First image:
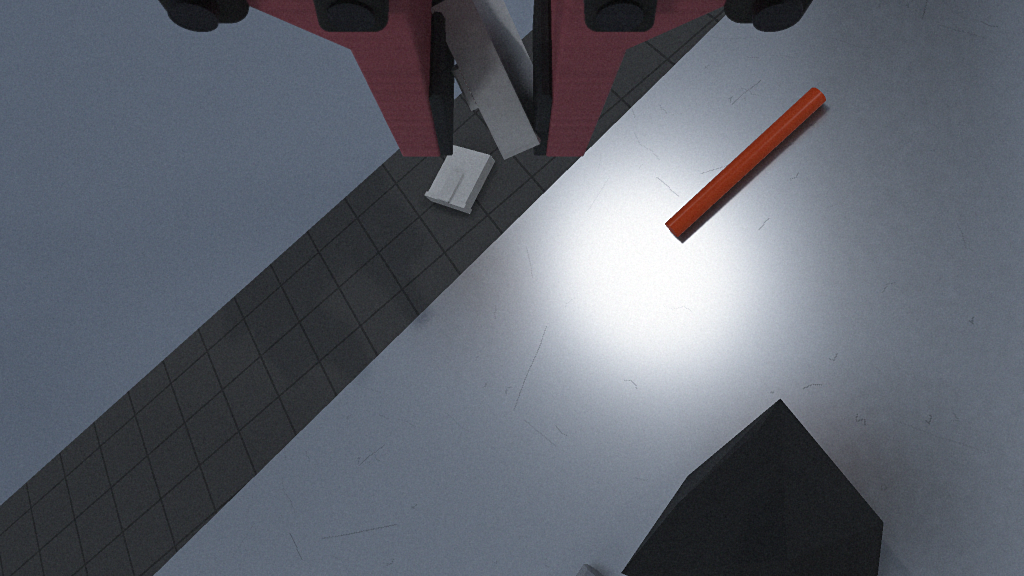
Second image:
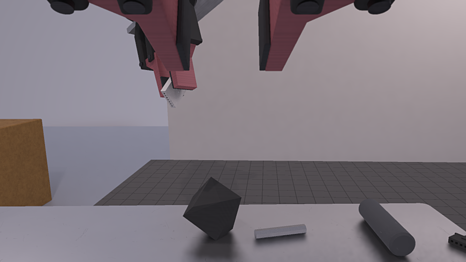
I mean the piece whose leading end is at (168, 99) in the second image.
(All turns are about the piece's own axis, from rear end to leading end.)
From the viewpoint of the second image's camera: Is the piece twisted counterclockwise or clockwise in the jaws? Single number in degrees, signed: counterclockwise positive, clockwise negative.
-26
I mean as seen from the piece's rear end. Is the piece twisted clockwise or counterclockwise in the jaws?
counterclockwise
